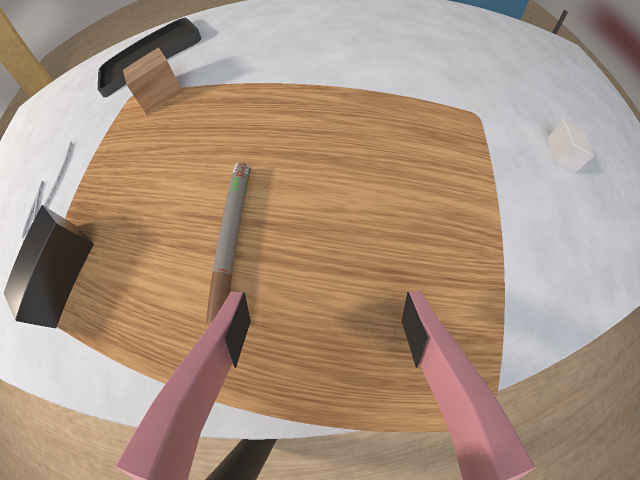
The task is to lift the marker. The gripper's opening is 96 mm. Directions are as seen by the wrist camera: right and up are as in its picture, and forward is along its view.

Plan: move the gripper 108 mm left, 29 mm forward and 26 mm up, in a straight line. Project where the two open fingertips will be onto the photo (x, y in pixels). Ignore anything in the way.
[135, 259] and [240, 261]

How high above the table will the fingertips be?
29 mm

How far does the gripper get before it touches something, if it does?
All the way
